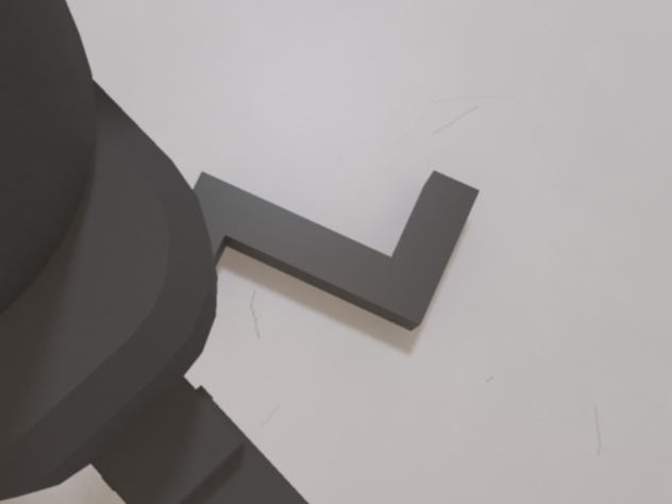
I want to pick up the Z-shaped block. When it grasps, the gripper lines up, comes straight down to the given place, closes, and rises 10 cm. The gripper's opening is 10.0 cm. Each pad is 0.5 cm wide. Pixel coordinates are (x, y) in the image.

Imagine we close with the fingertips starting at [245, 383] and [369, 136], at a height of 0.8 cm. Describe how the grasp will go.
It's held firmly, and lifts cleanly.
